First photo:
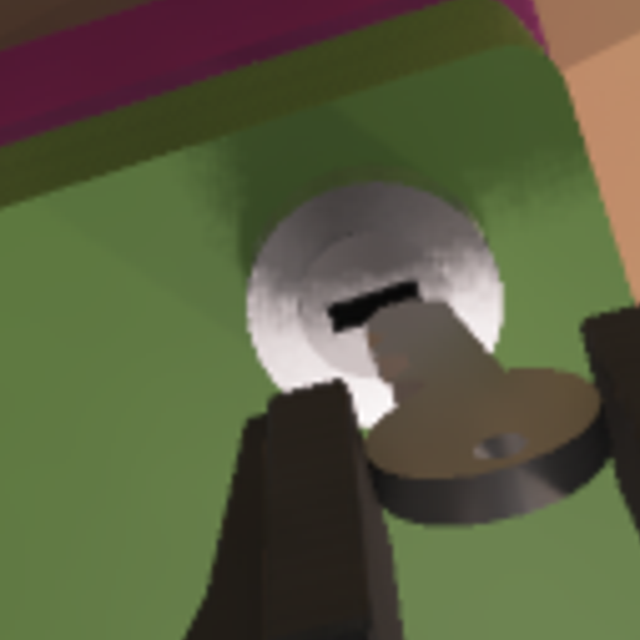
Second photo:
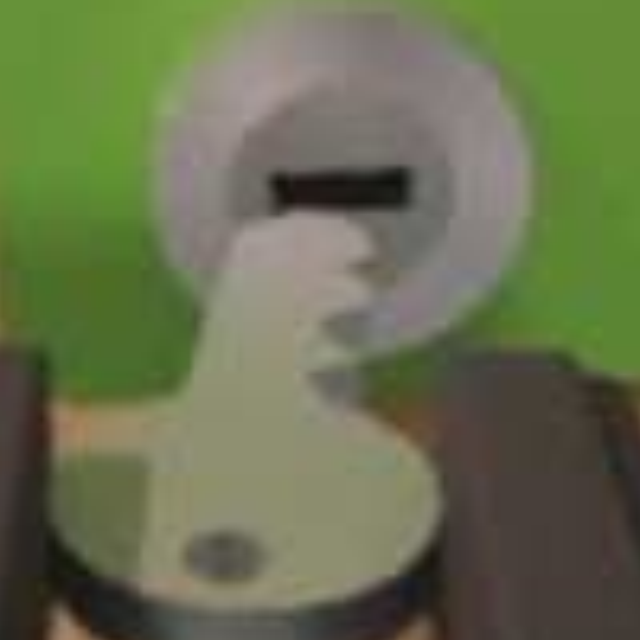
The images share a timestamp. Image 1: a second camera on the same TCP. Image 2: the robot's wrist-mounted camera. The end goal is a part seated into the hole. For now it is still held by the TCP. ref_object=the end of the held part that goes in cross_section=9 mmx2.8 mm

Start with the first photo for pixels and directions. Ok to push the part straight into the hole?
No. Swing the part's back end 8.7° left, pivoting on its tip. Roll it 3.9° counterclockwise, as seen from its back end. Move the part 0.002 m left. Then guide it straight in.
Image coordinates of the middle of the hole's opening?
(374,306)
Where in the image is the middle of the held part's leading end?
(396,318)
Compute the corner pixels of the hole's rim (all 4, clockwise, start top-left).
(324,306), (415,277), (424,306), (334,334)
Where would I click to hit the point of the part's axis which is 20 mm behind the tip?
(447,389)
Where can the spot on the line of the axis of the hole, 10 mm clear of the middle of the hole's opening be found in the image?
(380,341)
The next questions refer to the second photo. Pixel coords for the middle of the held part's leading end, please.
(316,233)
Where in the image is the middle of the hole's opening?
(341,191)
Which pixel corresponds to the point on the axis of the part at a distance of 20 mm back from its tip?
(276,393)
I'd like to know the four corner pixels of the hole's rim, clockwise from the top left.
(269,173), (411,166), (412,208), (271,216)
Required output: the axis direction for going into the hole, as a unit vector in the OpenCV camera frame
[0.02, -0.35, 0.94]
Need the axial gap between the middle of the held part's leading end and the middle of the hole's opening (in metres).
0.006
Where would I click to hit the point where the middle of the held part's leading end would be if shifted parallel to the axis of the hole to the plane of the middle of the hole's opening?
(312,195)
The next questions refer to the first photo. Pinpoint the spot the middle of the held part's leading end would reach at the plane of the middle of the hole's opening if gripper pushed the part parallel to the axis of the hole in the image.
(392,298)
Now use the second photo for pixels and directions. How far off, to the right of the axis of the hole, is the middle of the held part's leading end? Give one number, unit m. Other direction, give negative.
-0.002
